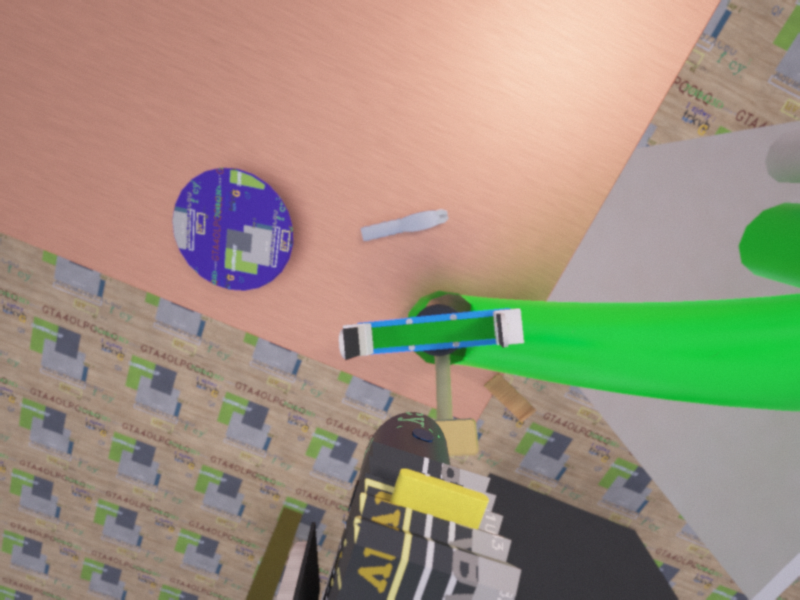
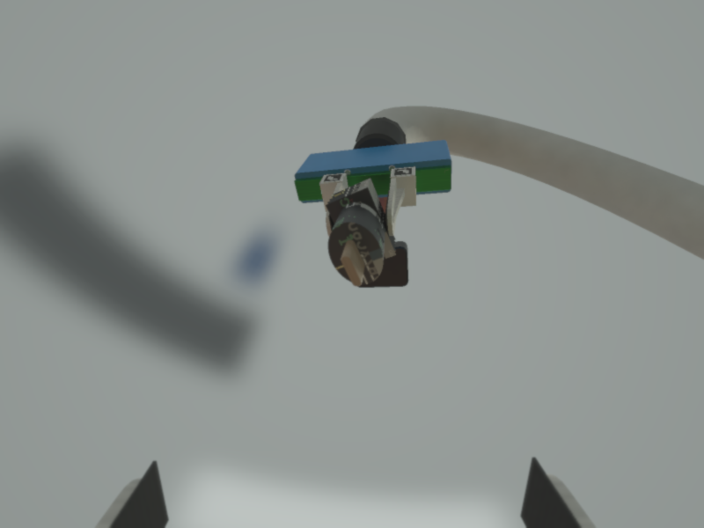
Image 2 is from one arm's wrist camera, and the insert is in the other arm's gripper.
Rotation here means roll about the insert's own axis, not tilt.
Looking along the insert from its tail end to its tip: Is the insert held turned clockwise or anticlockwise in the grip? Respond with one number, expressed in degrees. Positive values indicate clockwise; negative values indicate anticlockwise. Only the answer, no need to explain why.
17
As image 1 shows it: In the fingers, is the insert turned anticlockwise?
No
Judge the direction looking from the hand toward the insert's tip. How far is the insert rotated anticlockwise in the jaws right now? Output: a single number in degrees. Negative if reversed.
-17
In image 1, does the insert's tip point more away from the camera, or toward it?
Away
